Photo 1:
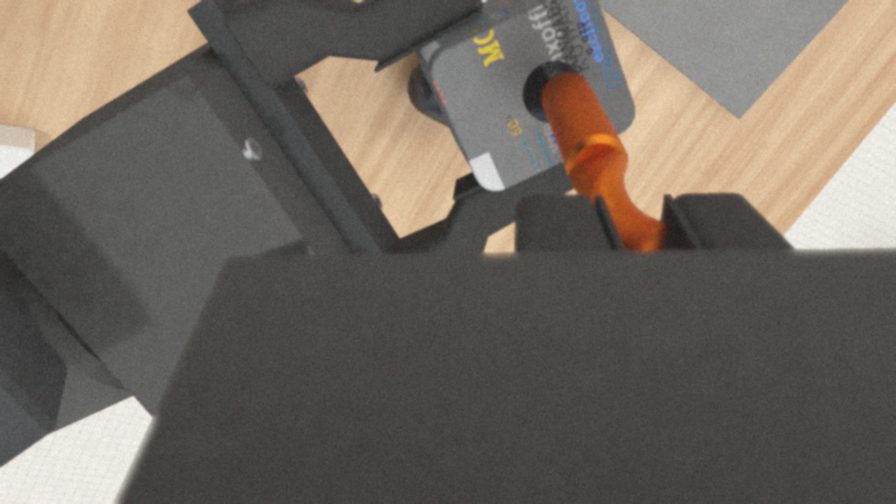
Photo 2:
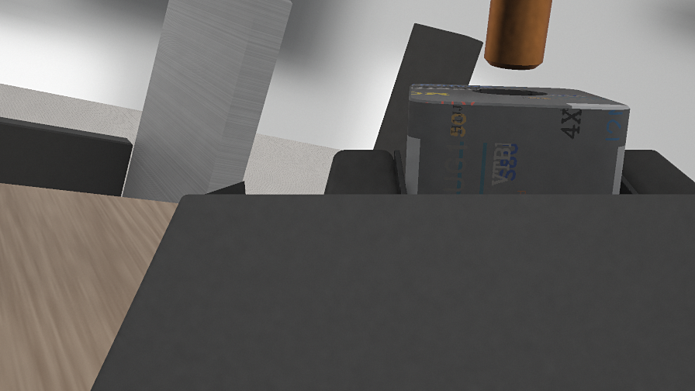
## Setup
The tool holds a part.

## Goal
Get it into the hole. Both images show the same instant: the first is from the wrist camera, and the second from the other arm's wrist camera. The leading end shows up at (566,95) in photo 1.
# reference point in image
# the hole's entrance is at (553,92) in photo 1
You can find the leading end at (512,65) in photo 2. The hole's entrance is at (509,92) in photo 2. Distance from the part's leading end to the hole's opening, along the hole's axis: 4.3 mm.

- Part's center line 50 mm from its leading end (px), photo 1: (618,210)
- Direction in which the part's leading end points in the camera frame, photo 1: [-0.01, -0.47, 0.88]
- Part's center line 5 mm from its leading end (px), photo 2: (516,33)
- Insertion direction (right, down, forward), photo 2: [-0.03, 0.97, 0.24]
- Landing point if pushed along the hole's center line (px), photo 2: (510,91)
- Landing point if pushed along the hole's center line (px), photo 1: (560,90)

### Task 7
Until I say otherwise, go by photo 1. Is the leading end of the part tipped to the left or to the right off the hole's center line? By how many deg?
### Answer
Right, 8°

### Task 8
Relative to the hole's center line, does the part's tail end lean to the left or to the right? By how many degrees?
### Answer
Left, 8°

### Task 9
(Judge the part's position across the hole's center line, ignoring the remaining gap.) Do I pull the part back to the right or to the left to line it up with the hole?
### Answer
left

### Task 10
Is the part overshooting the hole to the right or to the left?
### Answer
right

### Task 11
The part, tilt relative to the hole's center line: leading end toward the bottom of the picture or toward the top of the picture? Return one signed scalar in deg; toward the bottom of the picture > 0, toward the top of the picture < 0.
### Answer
-5
